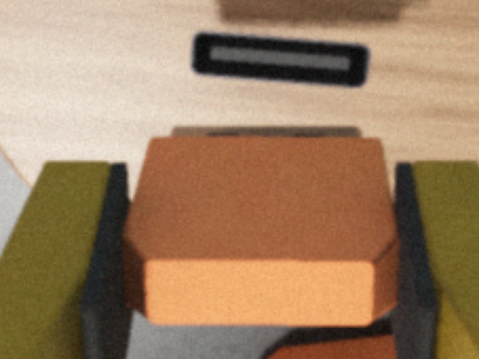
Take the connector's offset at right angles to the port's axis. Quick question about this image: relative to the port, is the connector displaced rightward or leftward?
It's displaced leftward.
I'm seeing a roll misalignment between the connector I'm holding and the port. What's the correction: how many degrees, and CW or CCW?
4.7° CW
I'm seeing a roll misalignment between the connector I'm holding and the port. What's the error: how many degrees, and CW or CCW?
4.7° CCW
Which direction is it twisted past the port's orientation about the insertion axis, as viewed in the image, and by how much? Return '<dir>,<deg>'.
counterclockwise,4.7
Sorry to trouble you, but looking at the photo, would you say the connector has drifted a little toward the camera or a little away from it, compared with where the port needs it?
away
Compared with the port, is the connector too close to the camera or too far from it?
Too far
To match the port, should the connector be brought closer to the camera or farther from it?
Closer
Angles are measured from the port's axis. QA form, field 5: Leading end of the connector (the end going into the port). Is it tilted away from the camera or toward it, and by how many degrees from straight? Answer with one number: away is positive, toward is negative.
3.5°
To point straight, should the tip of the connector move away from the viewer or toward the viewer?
toward
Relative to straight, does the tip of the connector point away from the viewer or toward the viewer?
away
